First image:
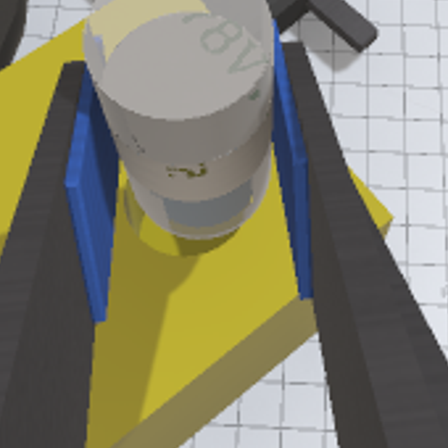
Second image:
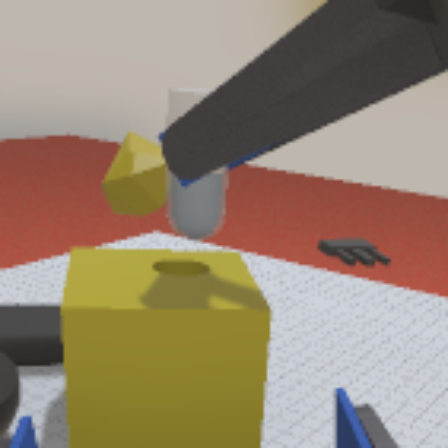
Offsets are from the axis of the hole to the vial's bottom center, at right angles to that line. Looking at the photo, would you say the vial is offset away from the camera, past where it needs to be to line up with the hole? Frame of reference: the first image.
No

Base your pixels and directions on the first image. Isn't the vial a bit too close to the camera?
Yes

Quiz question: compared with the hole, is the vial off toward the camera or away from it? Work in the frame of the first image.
Toward it

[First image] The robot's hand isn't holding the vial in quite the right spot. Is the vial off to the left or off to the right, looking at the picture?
It's off to the right.

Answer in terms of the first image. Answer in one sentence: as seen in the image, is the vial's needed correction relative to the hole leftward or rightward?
Its needed correction is leftward.

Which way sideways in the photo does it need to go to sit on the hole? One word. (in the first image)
left
